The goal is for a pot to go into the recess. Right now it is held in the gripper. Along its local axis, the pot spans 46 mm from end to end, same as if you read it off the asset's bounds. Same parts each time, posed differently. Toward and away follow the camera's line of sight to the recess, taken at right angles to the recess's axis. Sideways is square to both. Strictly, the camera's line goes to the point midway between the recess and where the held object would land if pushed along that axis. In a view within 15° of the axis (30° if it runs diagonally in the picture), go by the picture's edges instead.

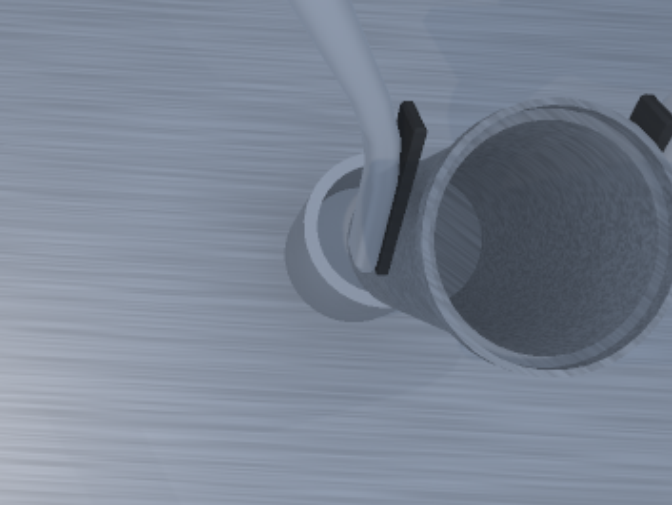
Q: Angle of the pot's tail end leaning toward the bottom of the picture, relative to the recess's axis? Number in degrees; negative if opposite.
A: 12
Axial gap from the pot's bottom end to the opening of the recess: 19.2 mm

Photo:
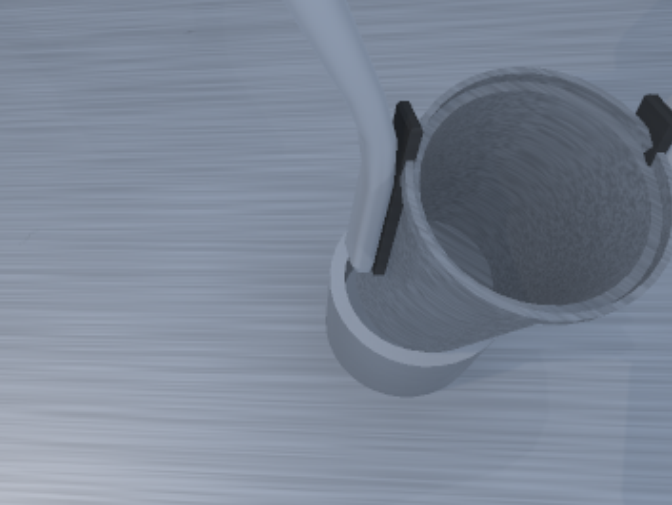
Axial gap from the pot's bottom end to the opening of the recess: 3.6 mm
